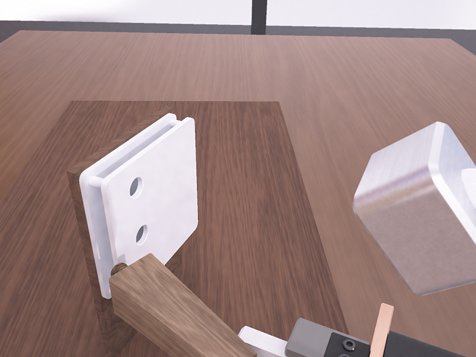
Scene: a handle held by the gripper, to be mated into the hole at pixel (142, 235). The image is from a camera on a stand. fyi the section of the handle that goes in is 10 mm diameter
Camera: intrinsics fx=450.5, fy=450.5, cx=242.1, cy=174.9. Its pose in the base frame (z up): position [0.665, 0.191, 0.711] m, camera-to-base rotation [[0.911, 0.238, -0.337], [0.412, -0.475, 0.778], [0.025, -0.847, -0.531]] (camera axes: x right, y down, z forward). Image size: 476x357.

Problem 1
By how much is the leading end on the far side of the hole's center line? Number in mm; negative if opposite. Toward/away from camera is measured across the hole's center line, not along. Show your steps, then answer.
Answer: Leading end at (118, 270), hole at (142, 235)
Gap along the axis ≈ 3.4 mm
Pushed straight in, it lands at (112, 268)
Its miss has a component of 14.8 px toward the camera
Scale that way ≈ 0.92 px/mm
Offset = 14.8 / 0.92 = 16.1 mm
Answer: -16.1
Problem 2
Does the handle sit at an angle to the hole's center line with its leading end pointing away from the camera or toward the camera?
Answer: away
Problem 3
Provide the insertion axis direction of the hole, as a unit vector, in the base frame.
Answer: [-1.00, 0.00, 0.00]
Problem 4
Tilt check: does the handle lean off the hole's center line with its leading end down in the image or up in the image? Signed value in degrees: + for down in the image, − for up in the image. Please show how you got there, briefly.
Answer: Leading end at (118, 270)
50 mm back along its center line: (180, 323)
If it were straight, that would be at (201, 301)
The difference has a component of 26.2 px down in the image
At about 2.18 px/mm, that's 26.2 / 2.18 = 12.0 mm
Its tail end leans asin(12.0 / 50) = 14° that way, so its leading end points up in the image
Answer: -14
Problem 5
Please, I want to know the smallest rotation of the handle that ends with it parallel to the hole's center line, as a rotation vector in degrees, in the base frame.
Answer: [0, -1, 18]
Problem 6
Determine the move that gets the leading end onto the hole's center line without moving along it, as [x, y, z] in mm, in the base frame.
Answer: [0.0, 27.2, 2.5]
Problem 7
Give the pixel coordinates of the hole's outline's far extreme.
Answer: (146, 237)
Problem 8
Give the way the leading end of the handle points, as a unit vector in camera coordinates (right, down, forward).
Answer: [-0.74, -0.38, 0.55]
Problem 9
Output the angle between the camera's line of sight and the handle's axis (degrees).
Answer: 50 degrees
